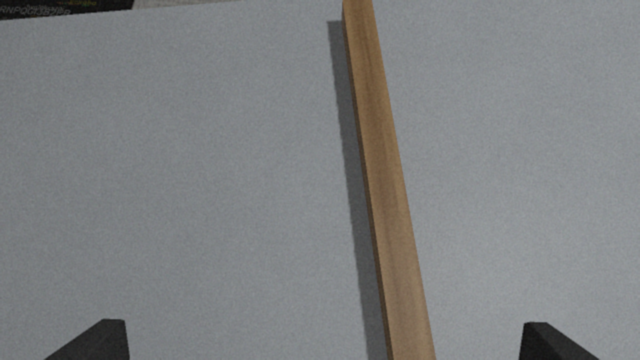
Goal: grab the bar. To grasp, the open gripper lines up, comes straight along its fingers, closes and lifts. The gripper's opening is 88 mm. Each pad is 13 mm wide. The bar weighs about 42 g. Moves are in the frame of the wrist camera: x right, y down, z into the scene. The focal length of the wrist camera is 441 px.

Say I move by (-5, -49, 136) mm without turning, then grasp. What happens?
A finger hits the bar on the way in.

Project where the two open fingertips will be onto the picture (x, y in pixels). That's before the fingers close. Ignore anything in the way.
(228, 154) and (393, 155)
